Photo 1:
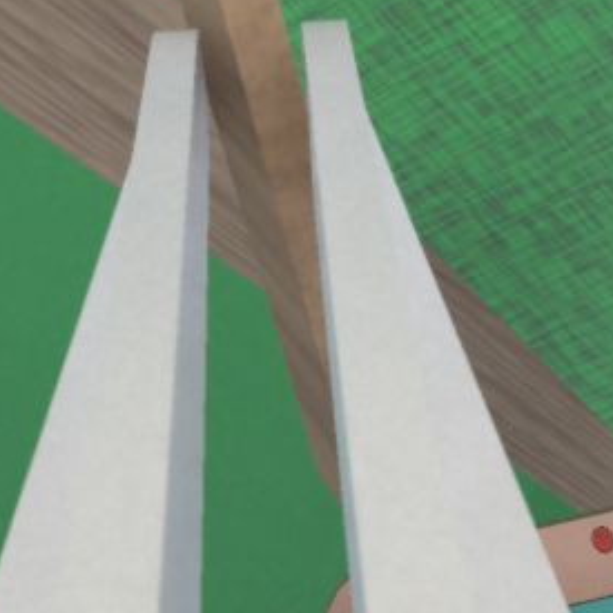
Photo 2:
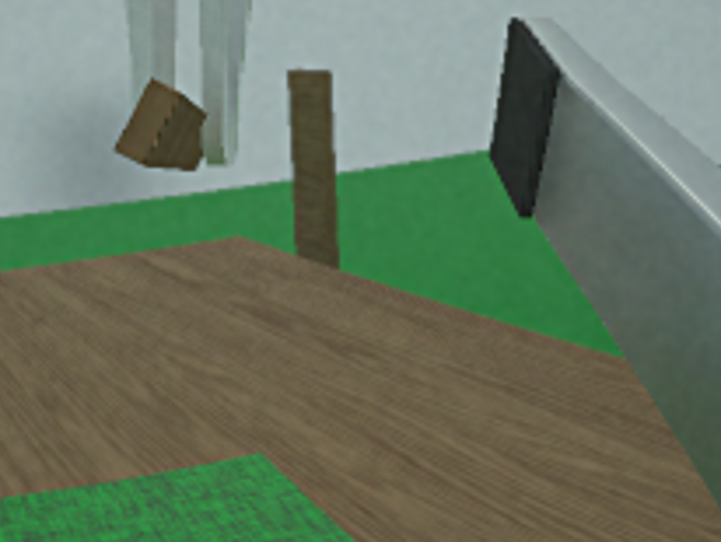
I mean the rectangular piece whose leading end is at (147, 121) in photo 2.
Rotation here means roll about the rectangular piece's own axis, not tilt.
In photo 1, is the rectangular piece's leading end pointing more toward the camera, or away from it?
Away

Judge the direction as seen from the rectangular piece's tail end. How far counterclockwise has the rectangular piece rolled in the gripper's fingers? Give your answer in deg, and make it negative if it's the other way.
26

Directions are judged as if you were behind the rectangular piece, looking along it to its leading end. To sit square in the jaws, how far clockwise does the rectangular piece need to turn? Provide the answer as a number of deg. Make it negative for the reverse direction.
26

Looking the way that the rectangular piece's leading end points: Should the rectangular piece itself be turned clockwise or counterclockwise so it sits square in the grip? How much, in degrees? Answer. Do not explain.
26 deg clockwise

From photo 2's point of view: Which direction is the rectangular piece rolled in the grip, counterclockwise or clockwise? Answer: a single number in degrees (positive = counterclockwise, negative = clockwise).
-26
